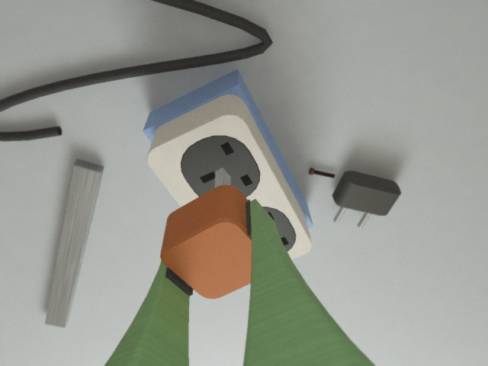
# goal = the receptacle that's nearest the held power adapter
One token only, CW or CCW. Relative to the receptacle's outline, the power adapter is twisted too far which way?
CCW
